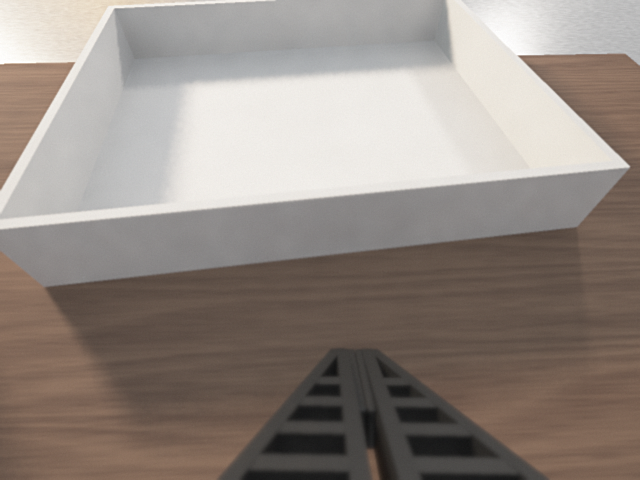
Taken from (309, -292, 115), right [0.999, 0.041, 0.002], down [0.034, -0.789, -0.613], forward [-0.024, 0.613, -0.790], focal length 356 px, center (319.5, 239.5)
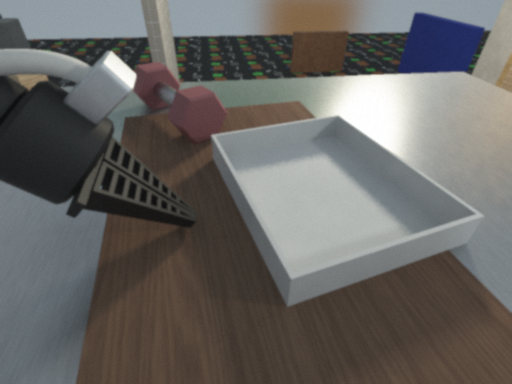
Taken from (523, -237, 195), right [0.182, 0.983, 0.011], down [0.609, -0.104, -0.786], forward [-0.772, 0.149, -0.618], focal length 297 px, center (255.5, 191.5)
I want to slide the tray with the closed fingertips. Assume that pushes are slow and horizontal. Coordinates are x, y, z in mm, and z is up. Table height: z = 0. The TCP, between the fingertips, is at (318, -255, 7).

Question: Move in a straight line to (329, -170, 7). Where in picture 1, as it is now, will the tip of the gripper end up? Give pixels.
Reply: (376, 174)

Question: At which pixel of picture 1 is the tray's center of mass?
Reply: (302, 110)

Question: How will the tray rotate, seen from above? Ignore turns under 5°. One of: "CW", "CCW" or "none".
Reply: CCW
